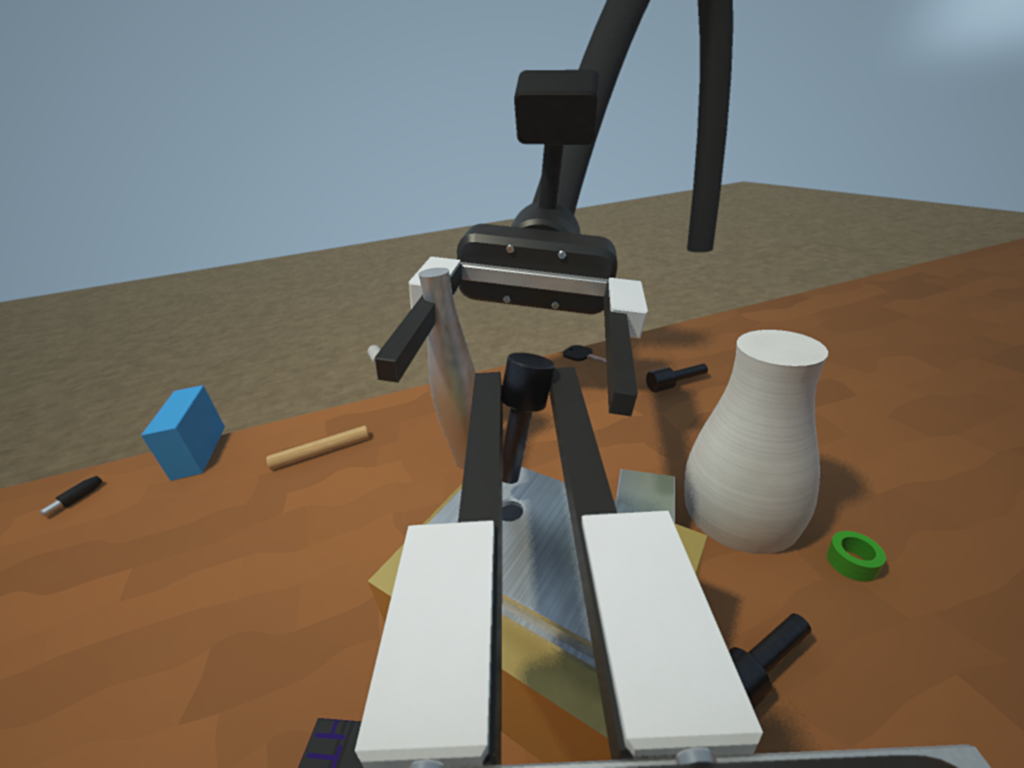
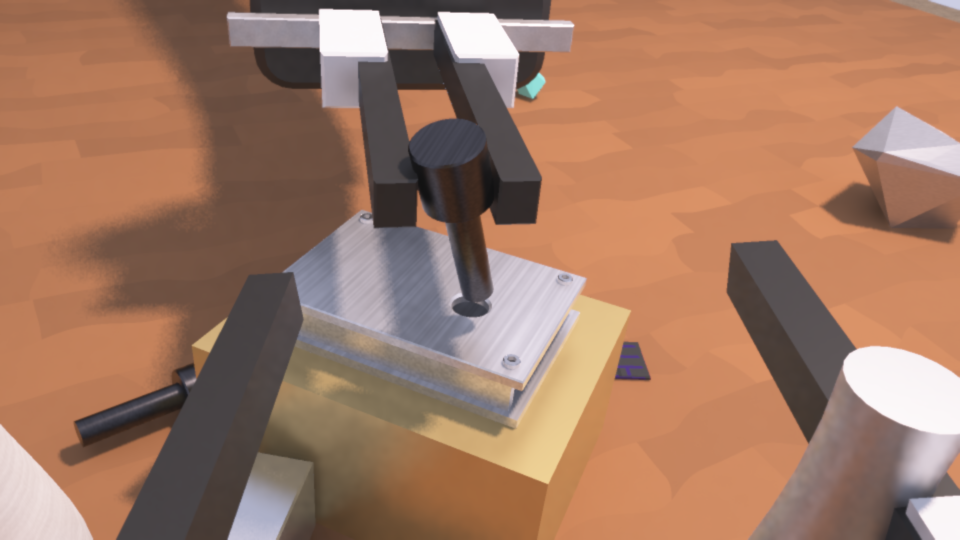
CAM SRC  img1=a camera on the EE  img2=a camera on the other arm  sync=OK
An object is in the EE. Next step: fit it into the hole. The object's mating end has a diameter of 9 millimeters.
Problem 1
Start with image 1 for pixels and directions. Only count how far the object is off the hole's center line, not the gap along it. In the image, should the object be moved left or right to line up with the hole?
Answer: Left
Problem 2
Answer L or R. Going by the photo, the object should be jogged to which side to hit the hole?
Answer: L
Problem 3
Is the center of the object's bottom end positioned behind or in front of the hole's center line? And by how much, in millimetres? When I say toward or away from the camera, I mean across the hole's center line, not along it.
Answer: 7.4 mm behind
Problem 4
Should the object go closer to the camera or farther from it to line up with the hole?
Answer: Closer
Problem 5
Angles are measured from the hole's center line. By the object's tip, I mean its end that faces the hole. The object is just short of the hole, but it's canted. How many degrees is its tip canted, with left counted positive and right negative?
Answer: +16°
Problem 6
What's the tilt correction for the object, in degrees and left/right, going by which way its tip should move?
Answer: 16° right
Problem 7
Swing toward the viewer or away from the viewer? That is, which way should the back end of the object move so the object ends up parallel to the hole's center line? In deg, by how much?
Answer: 10° toward
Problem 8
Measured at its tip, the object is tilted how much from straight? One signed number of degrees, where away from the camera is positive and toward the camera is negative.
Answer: -10°
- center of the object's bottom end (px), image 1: (508, 477)
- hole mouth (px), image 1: (509, 509)
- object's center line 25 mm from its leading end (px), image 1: (518, 422)
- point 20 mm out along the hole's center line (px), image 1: (505, 472)
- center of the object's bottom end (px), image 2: (477, 289)
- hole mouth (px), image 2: (470, 304)
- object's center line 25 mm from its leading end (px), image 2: (463, 223)
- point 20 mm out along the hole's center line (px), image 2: (476, 245)
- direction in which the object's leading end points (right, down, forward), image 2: [0.13, 0.68, 0.72]
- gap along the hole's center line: 10.4 mm
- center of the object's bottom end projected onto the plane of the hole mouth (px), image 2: (474, 320)
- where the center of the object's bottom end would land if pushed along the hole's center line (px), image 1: (510, 495)
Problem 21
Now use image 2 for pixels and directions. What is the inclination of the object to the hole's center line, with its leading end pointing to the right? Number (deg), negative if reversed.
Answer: 12
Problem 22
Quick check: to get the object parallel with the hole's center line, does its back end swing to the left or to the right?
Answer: right
